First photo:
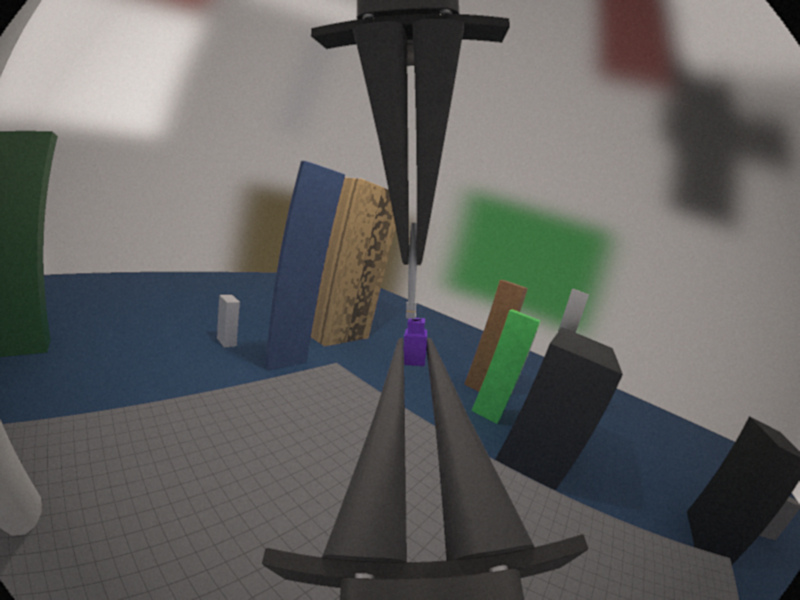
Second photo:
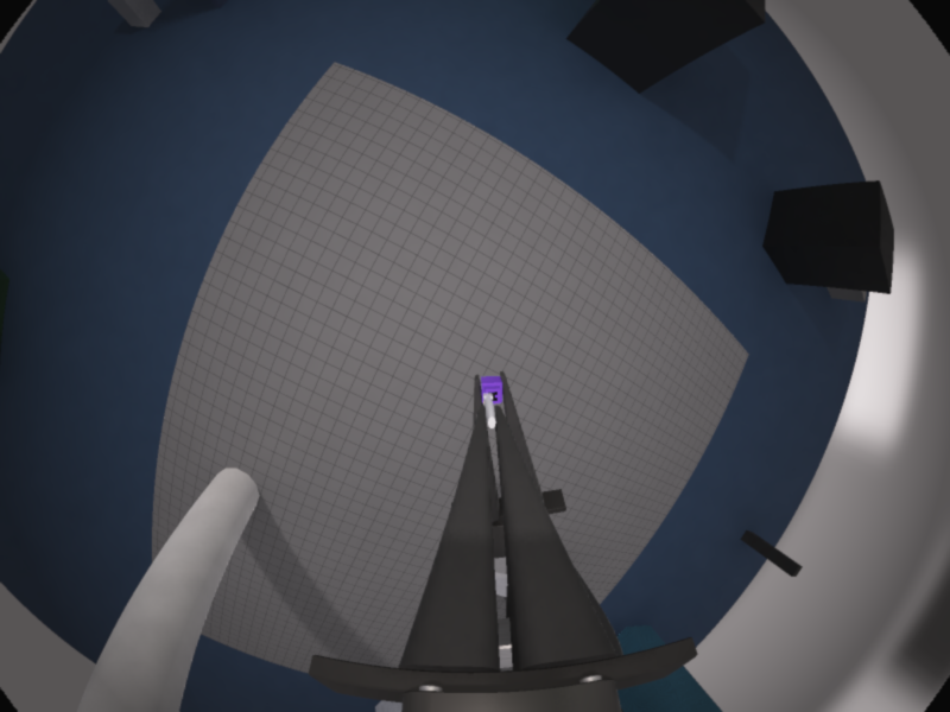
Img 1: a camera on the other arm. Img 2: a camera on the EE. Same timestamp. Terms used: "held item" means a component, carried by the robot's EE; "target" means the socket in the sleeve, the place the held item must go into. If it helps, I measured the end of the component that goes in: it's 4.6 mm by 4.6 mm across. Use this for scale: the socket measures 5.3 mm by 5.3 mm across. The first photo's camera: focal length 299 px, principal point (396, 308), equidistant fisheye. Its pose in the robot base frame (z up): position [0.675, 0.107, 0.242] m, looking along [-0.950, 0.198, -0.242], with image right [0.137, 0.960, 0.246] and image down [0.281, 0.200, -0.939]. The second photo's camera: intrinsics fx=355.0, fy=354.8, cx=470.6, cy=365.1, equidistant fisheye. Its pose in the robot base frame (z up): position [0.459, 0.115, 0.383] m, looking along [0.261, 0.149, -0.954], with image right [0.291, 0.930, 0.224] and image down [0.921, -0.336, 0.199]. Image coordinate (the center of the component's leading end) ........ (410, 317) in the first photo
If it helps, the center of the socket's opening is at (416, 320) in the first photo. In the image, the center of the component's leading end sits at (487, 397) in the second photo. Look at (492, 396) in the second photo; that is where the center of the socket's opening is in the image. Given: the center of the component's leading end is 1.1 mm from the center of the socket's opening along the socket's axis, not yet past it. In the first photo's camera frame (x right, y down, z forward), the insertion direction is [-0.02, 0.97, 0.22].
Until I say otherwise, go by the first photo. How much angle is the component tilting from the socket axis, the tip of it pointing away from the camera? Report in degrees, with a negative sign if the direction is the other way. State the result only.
-5
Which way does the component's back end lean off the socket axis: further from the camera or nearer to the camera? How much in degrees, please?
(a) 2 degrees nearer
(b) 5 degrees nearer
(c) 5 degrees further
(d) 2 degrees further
c
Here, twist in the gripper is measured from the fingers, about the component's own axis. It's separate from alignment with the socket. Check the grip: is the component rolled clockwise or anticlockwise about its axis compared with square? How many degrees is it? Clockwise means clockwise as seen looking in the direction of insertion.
Unclear from this view: probably between 21 degrees clockwise and 14 degrees anticlockwise. I'd look again from closer, or from another side.
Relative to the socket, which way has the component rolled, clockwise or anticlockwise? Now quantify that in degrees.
Can't tell exactly from this view: somewhere between 24 degrees clockwise and 11 degrees anticlockwise. I'd look again from closer, or from another side.
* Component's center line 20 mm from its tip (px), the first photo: (412, 279)
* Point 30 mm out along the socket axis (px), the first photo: (418, 262)
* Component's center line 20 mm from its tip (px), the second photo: (489, 406)
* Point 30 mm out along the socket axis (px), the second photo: (496, 415)
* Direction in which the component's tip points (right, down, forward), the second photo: [0.01, -0.13, 0.99]
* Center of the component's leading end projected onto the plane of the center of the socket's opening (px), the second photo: (487, 396)
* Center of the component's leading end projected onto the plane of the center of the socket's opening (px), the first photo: (410, 320)
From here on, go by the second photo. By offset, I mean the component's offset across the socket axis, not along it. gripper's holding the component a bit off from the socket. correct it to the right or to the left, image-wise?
to the right
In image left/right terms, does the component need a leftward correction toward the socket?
No
